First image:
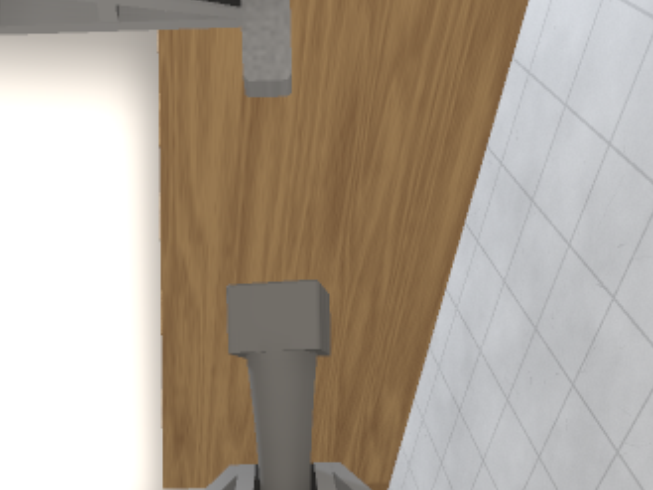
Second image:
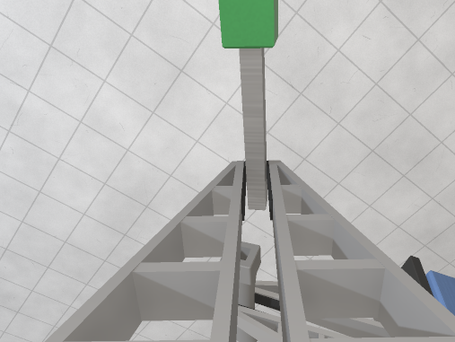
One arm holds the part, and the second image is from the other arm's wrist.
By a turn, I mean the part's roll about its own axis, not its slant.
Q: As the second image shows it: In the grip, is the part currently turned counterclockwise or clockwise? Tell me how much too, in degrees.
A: 11° clockwise
